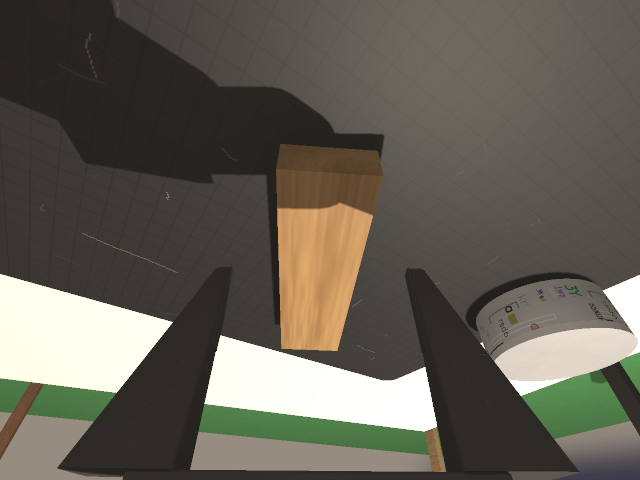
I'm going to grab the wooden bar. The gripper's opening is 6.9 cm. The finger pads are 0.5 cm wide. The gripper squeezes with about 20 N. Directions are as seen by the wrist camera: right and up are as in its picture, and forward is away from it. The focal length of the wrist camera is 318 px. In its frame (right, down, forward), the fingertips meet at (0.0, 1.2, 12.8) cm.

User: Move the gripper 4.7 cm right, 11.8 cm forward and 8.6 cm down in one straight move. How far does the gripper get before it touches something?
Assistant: All the way

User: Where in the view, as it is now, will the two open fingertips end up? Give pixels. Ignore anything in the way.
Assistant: (335, 367) and (425, 368)

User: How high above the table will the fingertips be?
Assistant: 2.8 cm
